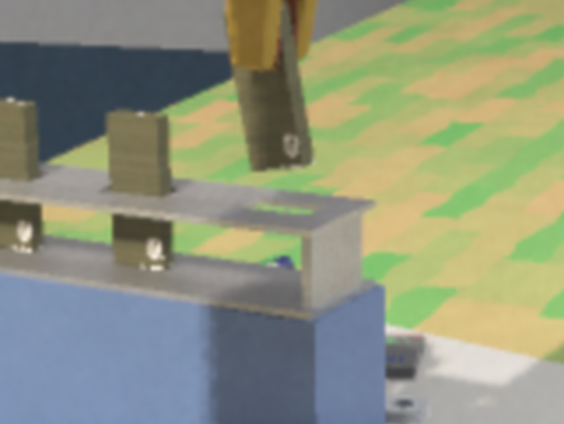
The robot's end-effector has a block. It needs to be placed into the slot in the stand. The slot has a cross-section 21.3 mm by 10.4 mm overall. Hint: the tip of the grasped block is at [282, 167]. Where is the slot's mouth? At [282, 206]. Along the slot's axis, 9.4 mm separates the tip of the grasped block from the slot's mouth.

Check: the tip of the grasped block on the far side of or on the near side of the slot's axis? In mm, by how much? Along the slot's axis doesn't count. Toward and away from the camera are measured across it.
Unclear from this view: probably between 3.0 mm to the near side and 13.0 mm to the far side. I'd look again from closer, or from another side.
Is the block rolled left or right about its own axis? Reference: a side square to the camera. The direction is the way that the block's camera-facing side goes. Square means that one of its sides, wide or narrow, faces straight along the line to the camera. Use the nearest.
Left
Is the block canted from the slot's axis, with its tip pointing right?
Yes
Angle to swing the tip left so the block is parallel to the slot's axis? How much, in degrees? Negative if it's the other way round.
9.0
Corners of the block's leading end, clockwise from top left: [251, 172], [263, 166], [315, 162], [303, 168]
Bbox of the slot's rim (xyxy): [238, 197, 326, 214]
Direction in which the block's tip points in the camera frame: [0.21, 0.93, 0.31]
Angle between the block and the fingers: 12.9 degrees
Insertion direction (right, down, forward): [0.06, 0.92, 0.38]
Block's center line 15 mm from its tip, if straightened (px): [282, 112]
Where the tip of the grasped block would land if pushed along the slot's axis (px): [283, 201]
